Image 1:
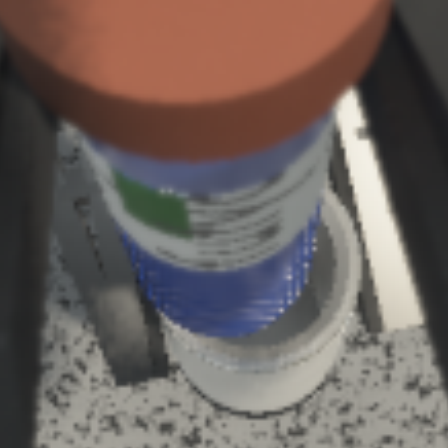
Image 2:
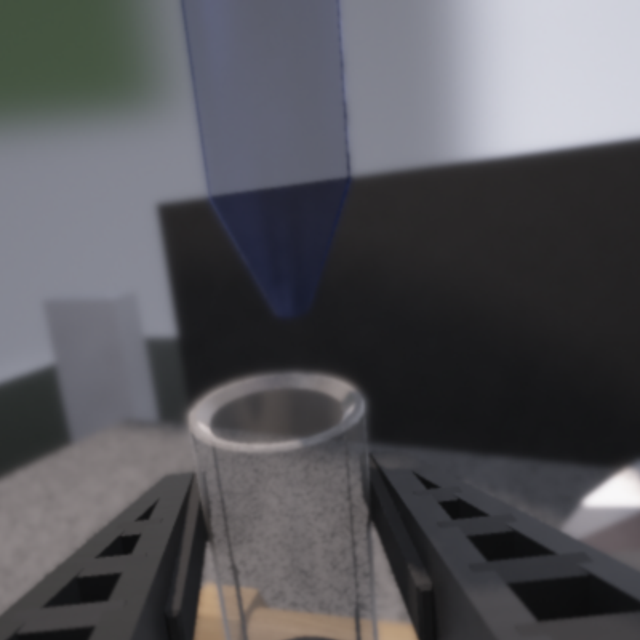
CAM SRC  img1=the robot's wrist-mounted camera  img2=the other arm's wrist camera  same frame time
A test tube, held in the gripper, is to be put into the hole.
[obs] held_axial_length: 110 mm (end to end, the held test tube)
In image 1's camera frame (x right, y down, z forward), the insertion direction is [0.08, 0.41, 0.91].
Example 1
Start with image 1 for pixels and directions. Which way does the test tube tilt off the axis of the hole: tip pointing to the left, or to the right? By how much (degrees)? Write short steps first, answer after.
Tip at (224, 269)
50 mm back along its center line: (212, 164)
If it were straight, that would be at (212, 164)
The difference has a component of 0.0 px to the left
At about 13.05 px/mm, that's 0.0 / 13.05 = 0.0 mm
Its back end leans asin(0.0 / 50) = 0° that way
Answer: 0°

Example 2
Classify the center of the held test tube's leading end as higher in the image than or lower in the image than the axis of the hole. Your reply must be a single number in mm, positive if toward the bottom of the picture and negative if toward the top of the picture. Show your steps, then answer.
Tip at (224, 269), hole at (253, 260)
Gap along the axis ≈ 11.9 mm
Pushed straight in, it lands at (226, 287)
Its miss has a component of 26.7 px toward the bottom of the picture
Scale that way ≈ 9.34 px/mm
Offset = 26.7 / 9.34 = 2.9 mm
Answer: +2.9
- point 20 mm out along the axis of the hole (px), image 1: (252, 226)
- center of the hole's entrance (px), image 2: (275, 406)
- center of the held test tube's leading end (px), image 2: (291, 312)
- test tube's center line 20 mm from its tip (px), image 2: (275, 149)
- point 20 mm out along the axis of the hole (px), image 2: (257, 257)
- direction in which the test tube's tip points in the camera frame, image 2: [0.12, 0.92, 0.38]
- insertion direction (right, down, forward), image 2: [0.12, 0.92, 0.38]
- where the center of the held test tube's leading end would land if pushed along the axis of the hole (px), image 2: (300, 396)

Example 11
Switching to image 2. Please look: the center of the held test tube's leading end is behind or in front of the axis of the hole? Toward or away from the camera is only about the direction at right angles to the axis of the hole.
behind

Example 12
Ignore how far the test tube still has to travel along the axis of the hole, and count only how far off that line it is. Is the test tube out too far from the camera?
Yes
